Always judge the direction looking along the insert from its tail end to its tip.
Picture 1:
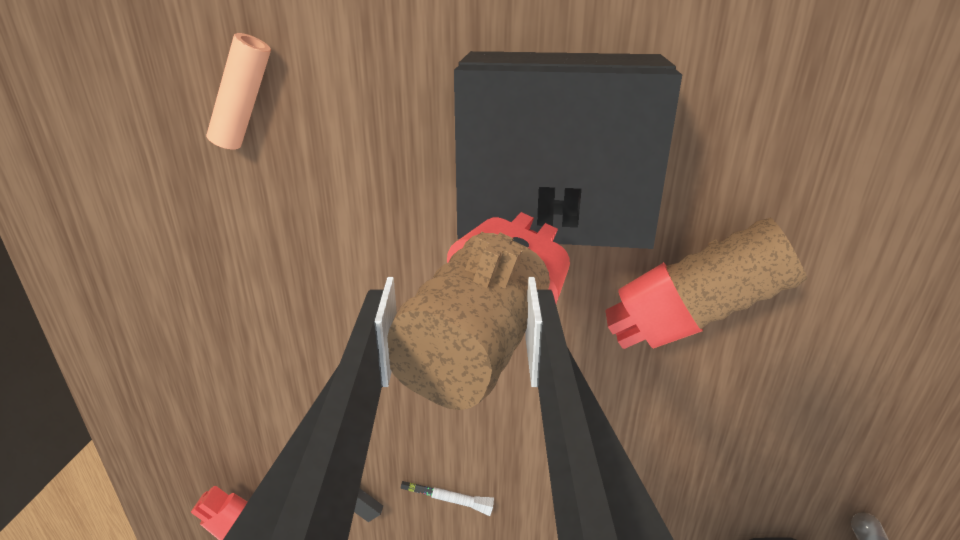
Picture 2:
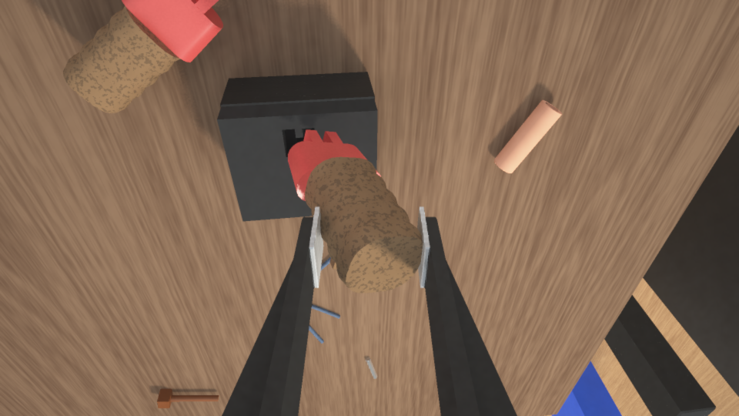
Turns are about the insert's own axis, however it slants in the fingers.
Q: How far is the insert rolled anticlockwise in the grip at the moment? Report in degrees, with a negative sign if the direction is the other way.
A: -17.4

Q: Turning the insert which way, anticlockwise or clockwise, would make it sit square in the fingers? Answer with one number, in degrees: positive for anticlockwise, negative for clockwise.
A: 17.4
